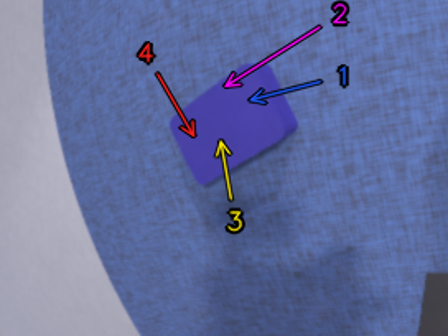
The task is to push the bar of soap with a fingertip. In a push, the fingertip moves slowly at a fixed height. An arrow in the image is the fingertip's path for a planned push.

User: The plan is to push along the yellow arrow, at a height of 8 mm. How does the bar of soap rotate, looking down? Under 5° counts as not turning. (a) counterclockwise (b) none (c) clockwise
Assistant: c
